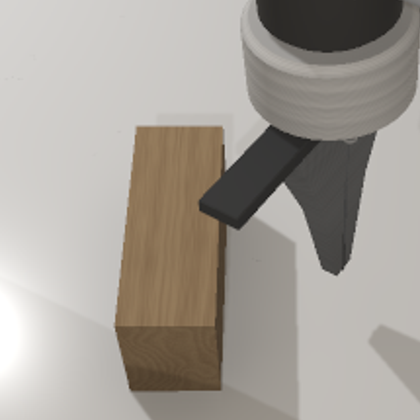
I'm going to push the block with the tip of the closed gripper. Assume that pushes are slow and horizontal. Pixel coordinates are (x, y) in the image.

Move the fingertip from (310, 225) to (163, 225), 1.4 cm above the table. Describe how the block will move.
It slides, and turns counterclockwise by about 35° (seen from above).
